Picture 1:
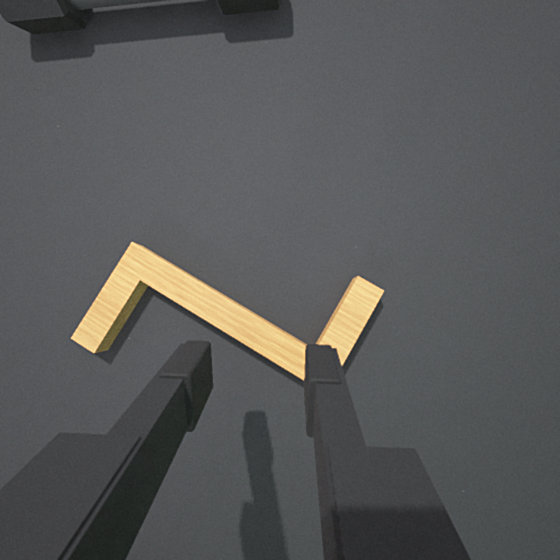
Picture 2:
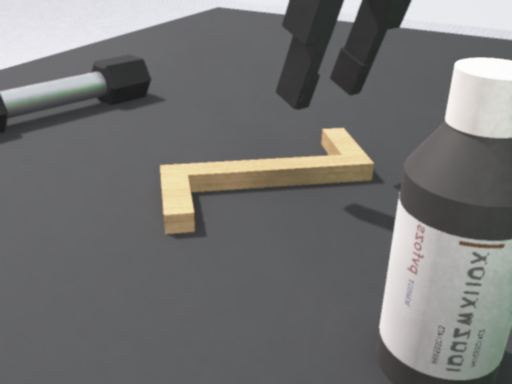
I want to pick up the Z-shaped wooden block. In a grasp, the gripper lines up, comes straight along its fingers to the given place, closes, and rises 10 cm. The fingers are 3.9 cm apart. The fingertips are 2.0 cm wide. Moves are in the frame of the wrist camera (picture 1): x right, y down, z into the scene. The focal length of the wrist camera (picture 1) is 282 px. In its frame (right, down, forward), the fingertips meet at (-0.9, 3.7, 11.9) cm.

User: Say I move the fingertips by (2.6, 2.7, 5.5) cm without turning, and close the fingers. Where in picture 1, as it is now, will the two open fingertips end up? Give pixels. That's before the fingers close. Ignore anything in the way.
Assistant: (276, 382) and (339, 384)

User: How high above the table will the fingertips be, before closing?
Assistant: 1.0 cm

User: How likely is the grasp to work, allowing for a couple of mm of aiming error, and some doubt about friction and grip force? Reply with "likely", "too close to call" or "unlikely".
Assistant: unlikely
